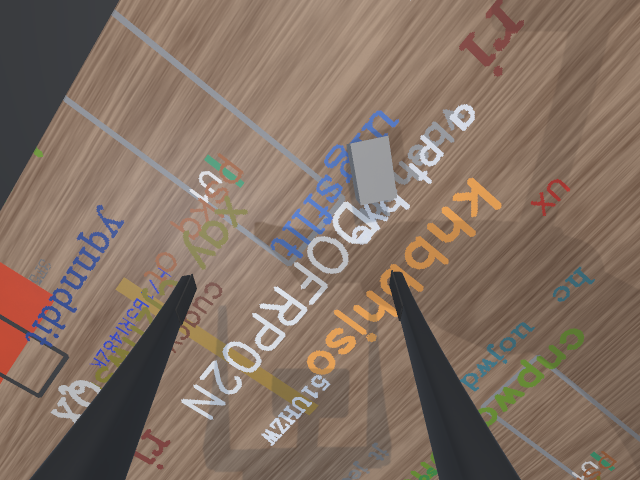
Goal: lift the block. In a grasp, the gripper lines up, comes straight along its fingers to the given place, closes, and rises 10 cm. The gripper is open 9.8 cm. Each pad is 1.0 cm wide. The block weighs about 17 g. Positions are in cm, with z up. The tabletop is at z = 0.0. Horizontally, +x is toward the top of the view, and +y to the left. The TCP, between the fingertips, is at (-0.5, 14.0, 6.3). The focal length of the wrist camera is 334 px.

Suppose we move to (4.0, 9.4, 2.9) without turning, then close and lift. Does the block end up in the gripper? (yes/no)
no

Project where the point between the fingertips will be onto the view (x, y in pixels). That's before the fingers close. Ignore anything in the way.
(377, 181)

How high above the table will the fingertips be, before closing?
2.9 cm
